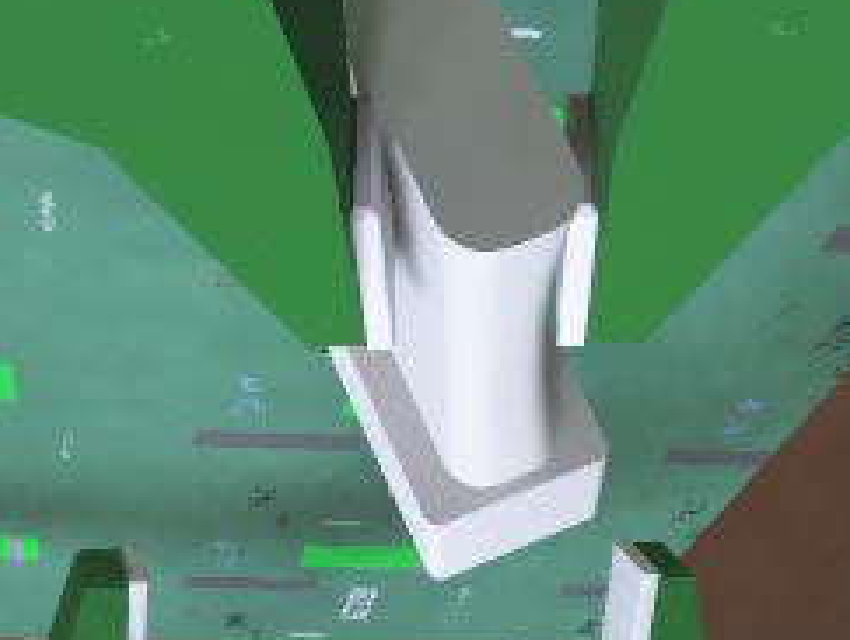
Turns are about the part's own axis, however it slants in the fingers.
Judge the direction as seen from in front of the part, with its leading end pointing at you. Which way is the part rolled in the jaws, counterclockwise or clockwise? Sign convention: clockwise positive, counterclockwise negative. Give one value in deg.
+23
